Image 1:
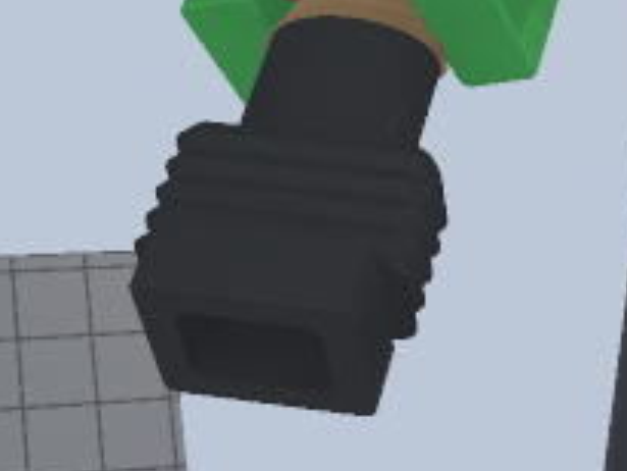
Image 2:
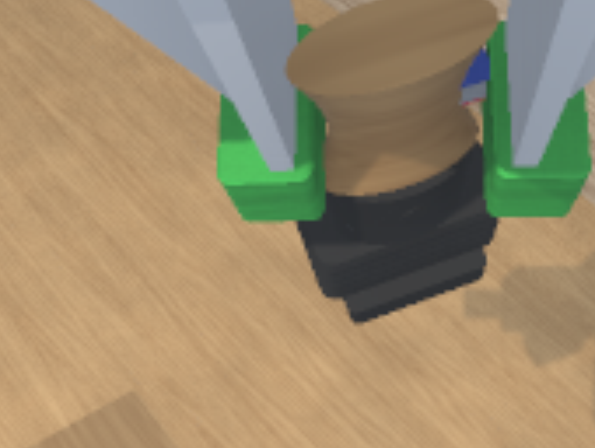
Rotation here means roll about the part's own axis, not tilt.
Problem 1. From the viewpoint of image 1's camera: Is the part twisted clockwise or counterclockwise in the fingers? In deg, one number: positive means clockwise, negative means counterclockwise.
+20
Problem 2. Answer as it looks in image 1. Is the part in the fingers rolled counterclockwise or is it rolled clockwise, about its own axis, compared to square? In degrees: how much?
20° clockwise
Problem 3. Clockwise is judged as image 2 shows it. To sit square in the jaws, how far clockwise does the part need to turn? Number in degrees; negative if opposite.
+20
